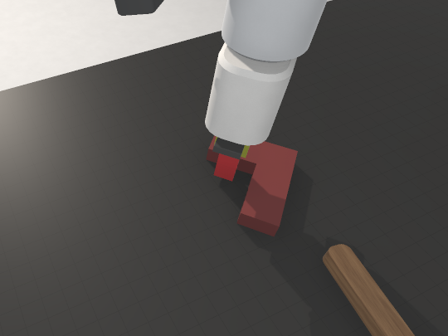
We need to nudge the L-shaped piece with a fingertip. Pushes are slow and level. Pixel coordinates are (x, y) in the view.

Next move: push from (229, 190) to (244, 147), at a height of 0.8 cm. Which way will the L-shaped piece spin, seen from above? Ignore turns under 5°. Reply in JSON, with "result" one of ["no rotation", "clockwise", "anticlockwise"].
{"result": "clockwise"}

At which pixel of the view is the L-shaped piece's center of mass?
(256, 173)
